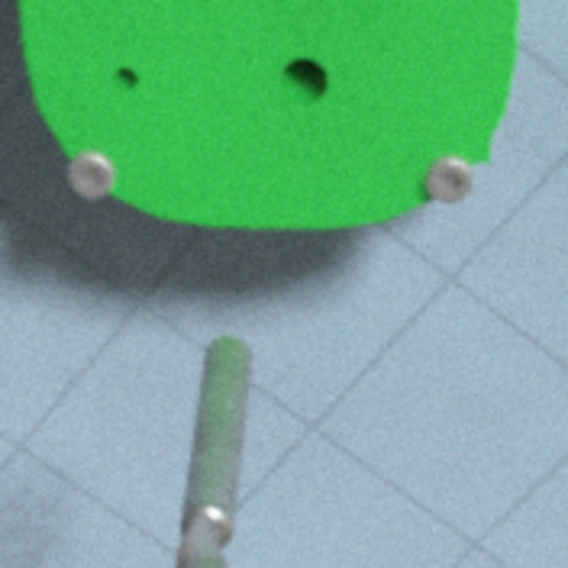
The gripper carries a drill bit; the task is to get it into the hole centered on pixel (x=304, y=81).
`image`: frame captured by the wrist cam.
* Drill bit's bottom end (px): (229,354)
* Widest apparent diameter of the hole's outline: 48 px
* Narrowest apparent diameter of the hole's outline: 46 px
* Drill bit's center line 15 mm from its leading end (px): (216,456)
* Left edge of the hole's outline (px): (280,75)
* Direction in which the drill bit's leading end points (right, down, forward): [0.07, -0.65, 0.76]
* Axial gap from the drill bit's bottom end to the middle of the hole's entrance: 26.5 mm
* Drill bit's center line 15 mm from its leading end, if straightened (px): (208,449)
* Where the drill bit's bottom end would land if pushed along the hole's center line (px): (260,212)
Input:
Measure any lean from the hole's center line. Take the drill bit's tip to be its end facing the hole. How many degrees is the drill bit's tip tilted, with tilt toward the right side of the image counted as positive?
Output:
-3°
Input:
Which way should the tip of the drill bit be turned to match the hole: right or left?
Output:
Right
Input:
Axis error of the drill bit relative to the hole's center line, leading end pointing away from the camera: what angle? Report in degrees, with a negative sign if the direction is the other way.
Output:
-2
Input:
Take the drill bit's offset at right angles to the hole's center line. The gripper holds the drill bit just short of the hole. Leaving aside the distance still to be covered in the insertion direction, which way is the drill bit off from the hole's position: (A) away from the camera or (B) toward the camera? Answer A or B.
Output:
A
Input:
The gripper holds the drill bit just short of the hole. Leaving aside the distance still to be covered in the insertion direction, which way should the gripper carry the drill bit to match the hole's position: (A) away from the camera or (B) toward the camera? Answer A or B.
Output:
B
